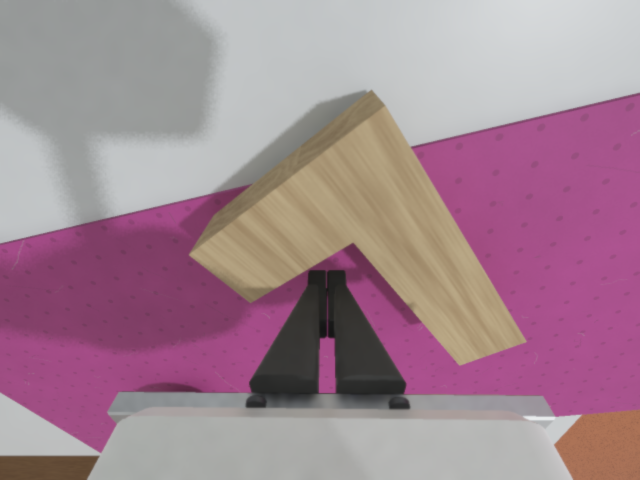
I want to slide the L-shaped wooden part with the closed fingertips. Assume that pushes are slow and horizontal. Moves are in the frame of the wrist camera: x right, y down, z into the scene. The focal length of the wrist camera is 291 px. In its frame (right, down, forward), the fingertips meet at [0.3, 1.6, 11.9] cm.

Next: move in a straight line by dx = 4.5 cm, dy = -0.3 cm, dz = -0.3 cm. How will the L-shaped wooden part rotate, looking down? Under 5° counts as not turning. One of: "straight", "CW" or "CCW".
CCW

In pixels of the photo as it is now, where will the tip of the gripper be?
[440, 272]
